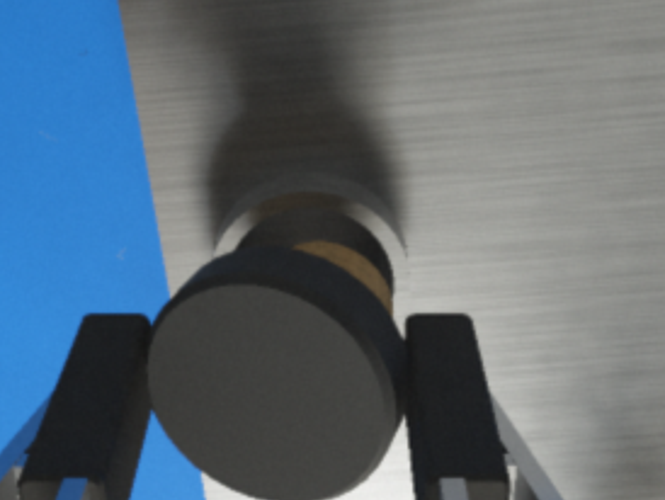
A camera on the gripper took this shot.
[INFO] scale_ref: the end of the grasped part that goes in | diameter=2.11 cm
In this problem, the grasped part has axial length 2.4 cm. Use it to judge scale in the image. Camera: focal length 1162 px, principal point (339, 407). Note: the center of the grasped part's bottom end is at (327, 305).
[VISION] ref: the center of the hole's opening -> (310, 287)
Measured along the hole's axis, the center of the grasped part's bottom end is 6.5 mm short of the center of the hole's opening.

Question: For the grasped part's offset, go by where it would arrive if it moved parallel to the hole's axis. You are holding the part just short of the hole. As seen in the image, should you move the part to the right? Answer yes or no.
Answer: No
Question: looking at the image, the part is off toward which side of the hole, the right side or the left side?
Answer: the right side
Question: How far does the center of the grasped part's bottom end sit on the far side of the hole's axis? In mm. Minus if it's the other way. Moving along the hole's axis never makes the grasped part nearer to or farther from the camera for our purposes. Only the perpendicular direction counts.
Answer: -0.6
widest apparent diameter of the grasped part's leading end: 137 px
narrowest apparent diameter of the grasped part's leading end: 116 px
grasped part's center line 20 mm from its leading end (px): (274, 383)
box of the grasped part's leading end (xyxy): [263, 241, 393, 365]
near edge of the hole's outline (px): (310, 207)
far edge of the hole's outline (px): (309, 360)
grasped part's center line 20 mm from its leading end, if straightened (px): (327, 385)
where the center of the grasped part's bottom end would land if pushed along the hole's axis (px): (327, 283)
